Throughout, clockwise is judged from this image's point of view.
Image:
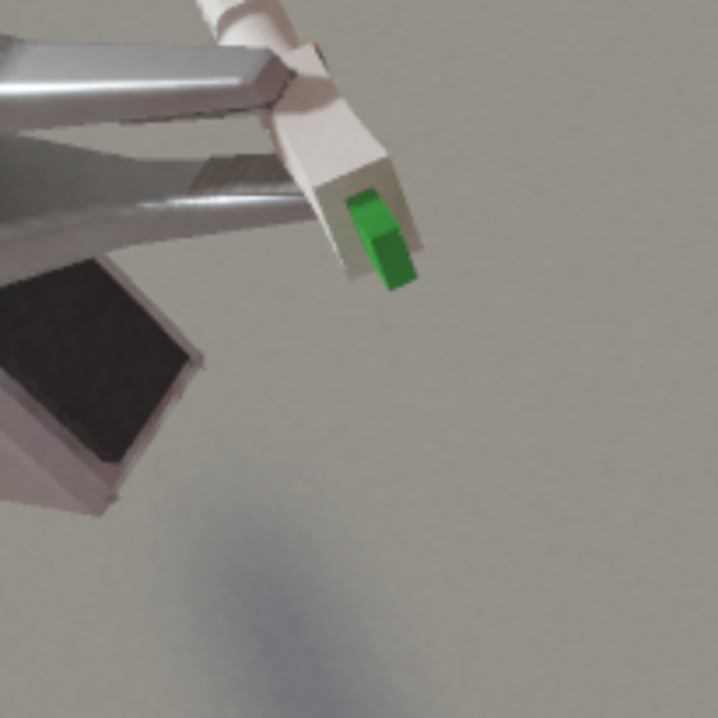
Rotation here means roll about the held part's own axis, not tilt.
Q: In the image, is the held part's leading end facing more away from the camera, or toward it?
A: Toward
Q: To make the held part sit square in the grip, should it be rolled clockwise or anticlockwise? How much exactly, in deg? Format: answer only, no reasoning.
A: Anticlockwise, 16°
